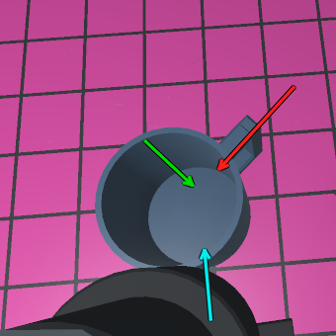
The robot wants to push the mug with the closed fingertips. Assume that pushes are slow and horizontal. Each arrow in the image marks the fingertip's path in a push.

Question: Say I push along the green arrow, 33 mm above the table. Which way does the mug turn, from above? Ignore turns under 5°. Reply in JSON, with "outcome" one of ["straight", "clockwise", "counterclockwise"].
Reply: {"outcome": "clockwise"}
